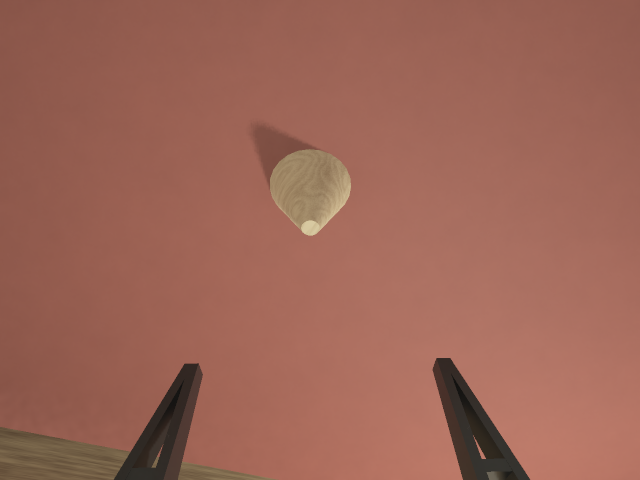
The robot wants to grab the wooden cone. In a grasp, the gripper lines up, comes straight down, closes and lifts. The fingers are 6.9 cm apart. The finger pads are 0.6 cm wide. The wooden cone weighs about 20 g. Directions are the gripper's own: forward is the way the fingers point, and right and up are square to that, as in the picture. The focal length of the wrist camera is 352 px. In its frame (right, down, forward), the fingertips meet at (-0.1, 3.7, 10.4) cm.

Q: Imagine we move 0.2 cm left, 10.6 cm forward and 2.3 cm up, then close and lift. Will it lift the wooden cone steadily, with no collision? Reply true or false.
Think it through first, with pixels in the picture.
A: Open fingertips: (239, 146) and (379, 144)
Their height above the table: 2.5 cm
Way in: clear.
Between the pads: nothing. They close 2.2 cm to the side of it.
Answer: false

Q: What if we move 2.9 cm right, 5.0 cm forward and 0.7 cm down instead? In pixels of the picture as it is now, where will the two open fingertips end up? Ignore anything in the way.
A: (303, 268) and (467, 265)

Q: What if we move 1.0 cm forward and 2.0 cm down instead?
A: (219, 375) and (415, 371)

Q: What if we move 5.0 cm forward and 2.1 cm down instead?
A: (238, 292) and (394, 289)

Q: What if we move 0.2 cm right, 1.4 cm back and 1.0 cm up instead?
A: (187, 400) and (466, 394)

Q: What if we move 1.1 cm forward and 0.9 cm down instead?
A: (214, 353) and (420, 349)
